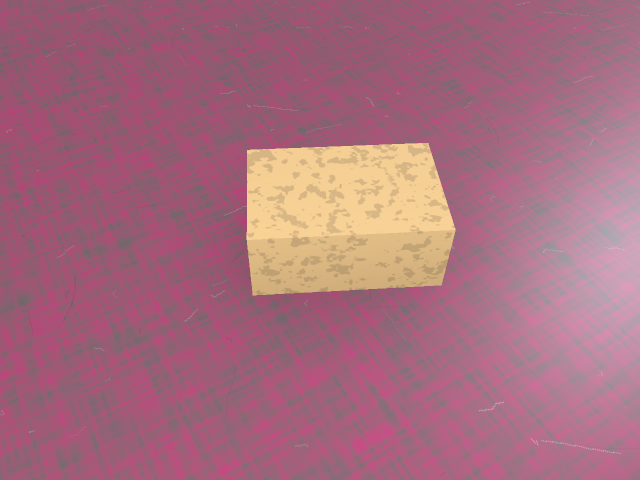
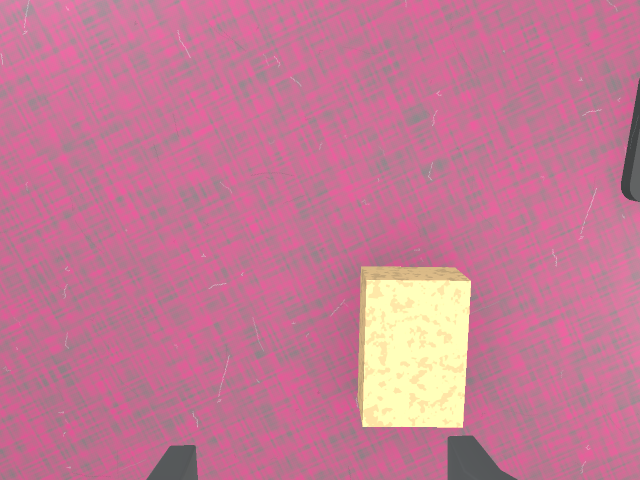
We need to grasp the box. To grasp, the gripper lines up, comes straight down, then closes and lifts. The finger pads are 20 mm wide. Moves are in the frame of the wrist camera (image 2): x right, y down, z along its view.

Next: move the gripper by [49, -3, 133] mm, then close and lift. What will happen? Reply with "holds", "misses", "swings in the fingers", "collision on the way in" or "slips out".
holds

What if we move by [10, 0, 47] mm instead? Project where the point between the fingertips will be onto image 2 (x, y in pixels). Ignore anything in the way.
[351, 419]
